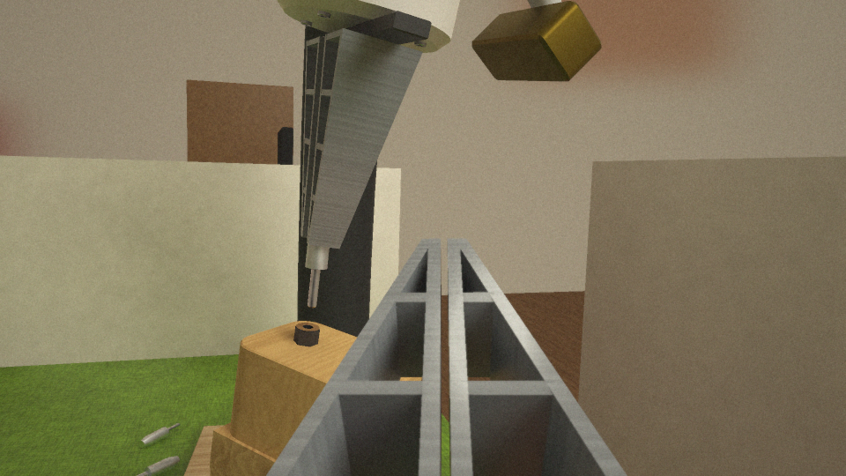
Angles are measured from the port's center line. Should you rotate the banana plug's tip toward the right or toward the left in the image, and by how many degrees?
Toward the left, 2°
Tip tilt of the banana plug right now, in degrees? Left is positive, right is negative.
-2°
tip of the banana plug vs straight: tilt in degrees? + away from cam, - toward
-6°
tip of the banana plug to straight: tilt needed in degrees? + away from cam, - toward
+6°
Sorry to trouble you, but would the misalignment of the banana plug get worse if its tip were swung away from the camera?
No
